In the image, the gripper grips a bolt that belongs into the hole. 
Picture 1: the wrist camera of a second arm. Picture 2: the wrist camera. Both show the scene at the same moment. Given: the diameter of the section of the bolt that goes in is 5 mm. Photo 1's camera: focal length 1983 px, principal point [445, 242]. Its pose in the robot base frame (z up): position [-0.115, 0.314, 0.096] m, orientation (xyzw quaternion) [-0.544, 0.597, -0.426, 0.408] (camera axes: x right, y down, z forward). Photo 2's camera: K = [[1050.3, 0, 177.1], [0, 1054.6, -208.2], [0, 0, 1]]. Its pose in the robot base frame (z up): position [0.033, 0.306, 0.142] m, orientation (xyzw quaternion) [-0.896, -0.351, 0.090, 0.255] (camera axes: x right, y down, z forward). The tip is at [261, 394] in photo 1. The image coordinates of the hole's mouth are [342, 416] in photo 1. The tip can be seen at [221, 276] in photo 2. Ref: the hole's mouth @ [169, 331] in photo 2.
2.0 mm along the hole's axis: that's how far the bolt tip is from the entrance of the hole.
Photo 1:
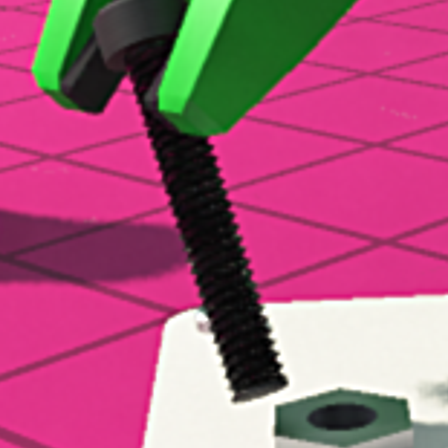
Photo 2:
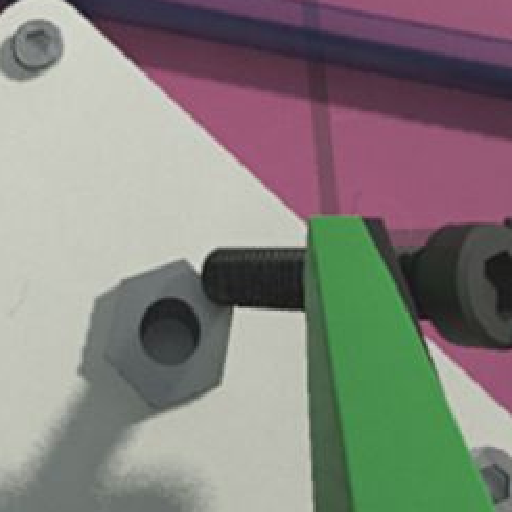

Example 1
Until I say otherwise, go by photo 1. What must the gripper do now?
Swing the bolt's tail end 15 degrees right and 29 degrees toward the camera, pivoting on its tip. Move the bolt 6.2 mm right and 0.6 mm toward the camera. Then guide it straight in.
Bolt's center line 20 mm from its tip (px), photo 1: [185, 157]
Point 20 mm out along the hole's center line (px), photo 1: [331, 171]
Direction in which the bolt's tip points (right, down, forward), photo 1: [0.32, 0.93, -0.16]
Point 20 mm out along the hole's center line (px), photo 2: [173, 307]
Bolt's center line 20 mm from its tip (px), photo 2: [370, 281]
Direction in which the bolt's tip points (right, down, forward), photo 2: [-0.53, 0.34, 0.78]
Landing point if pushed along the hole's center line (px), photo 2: [219, 279]
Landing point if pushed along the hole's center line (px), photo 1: [262, 418]
